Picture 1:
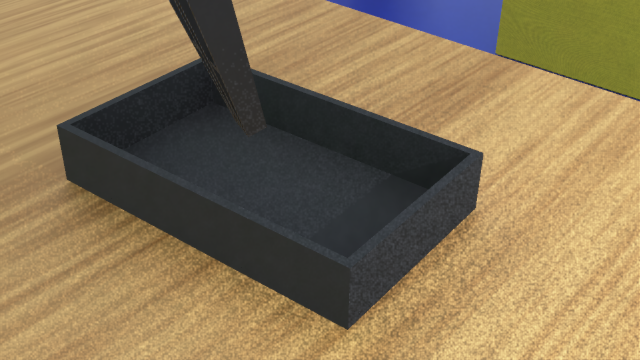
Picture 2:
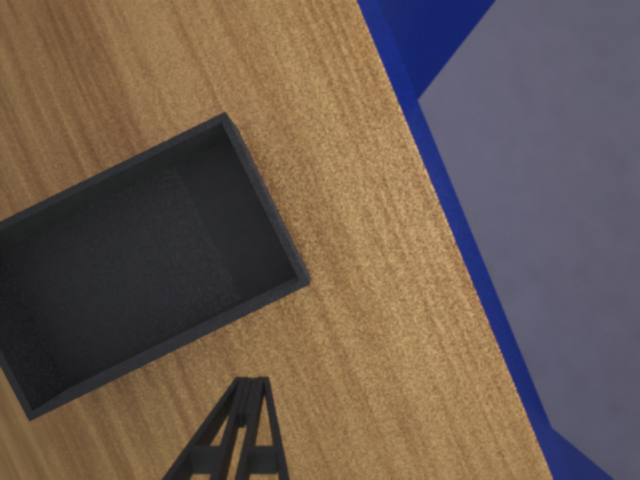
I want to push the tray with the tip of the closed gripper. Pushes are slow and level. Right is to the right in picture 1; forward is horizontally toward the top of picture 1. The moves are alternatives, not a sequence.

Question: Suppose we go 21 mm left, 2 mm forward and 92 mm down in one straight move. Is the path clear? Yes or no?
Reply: No

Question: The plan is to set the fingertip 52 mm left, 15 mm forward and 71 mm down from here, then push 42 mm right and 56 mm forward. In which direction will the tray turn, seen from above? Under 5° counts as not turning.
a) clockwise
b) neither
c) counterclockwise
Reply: b

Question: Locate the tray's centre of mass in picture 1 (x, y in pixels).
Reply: (266, 176)

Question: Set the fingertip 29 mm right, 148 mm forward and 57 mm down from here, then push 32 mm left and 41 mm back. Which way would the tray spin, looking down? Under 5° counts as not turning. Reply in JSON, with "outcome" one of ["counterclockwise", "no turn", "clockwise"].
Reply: {"outcome": "counterclockwise"}

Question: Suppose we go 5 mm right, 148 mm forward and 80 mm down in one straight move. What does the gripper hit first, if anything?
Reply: The tray

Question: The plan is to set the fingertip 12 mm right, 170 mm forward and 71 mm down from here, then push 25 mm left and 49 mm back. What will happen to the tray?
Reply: It slides, and turns counterclockwise by about 15° (seen from above).

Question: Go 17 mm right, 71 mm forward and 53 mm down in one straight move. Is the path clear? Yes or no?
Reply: Yes

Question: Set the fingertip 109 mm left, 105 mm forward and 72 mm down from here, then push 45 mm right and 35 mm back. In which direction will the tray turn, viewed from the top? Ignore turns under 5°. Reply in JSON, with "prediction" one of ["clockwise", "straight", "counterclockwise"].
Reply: {"prediction": "counterclockwise"}

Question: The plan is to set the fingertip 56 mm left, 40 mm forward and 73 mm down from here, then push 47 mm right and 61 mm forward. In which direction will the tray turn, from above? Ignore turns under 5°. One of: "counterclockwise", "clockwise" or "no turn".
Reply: clockwise

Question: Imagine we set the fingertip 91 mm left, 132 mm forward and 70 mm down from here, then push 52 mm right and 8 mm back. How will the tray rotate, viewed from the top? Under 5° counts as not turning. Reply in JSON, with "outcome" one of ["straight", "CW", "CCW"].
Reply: {"outcome": "CW"}

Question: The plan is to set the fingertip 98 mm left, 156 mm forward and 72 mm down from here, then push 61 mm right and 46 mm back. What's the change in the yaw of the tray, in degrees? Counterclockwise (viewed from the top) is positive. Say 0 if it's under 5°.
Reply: 0

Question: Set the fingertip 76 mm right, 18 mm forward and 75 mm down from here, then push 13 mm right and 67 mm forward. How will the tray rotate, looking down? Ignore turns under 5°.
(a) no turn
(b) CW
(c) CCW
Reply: c

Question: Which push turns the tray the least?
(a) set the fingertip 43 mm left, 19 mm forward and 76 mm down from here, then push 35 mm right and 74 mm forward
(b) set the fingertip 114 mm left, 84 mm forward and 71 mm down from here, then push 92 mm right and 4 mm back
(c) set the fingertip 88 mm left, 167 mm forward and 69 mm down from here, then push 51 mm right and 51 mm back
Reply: (c)
